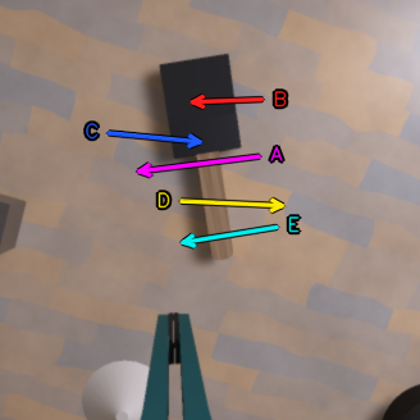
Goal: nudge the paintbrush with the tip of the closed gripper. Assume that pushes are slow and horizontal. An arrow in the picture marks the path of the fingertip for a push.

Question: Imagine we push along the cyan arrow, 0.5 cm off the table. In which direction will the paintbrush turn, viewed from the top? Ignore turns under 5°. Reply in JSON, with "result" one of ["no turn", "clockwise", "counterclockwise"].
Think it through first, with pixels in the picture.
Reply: The push goes from (276, 227) to (183, 242).
In the picture, it goes mostly left.
The center of mass is at (205, 143).
The push's line passes below the center of mass.
Pushing left, below the center of mass, turns it clockwise.
Answer: {"result": "clockwise"}
